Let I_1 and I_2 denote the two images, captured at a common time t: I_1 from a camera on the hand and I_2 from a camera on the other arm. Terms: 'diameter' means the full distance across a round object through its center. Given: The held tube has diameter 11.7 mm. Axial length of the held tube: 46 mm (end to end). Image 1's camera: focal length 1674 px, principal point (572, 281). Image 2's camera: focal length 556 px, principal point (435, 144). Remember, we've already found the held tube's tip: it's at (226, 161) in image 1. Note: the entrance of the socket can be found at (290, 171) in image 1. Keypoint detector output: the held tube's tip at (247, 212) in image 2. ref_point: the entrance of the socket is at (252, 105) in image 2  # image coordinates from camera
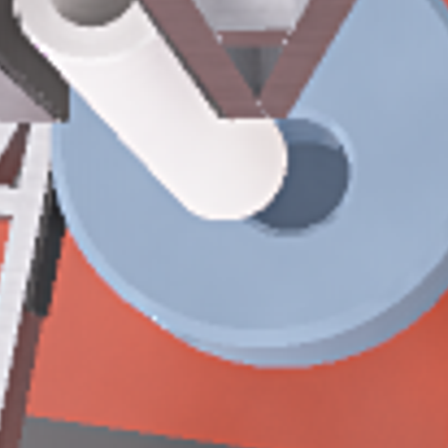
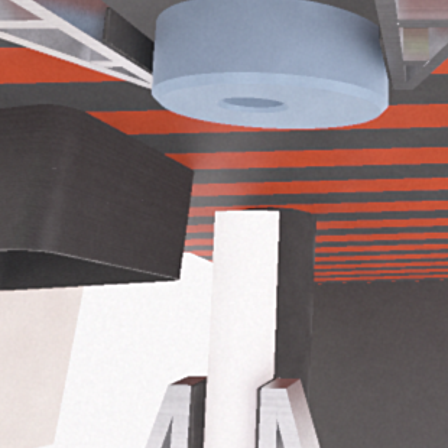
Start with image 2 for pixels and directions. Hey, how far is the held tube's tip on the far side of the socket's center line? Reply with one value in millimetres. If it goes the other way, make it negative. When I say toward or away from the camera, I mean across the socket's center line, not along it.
-5.6
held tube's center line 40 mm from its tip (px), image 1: (115, 12)
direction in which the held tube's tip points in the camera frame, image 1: [0.00, 0.20, 0.98]
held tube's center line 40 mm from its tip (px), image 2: (238, 430)
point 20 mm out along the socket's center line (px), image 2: (249, 200)
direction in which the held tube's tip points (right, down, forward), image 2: [-0.01, -0.99, 0.15]
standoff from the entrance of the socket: 22.4 mm
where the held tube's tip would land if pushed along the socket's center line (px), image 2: (252, 99)
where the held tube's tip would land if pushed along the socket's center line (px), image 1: (267, 217)
